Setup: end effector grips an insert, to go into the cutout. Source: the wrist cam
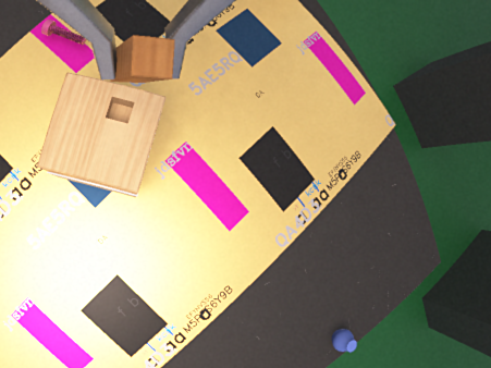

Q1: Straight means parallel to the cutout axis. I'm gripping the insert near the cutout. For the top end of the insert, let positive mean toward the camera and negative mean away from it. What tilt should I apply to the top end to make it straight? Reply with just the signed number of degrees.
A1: -18
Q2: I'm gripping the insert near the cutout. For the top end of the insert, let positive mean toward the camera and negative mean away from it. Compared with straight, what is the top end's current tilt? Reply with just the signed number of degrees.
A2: 18
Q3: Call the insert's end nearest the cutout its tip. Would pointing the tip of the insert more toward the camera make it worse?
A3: No
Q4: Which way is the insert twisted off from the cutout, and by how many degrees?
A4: Counterclockwise, 16°
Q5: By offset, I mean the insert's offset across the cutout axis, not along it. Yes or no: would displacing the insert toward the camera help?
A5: No
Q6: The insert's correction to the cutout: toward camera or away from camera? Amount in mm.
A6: Away from camera, 1.3 mm.
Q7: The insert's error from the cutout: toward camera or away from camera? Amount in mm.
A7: Toward camera, 1.3 mm.
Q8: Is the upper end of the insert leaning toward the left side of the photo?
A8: No
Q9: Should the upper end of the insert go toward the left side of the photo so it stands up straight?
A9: Yes
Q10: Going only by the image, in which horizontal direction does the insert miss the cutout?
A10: Rightward
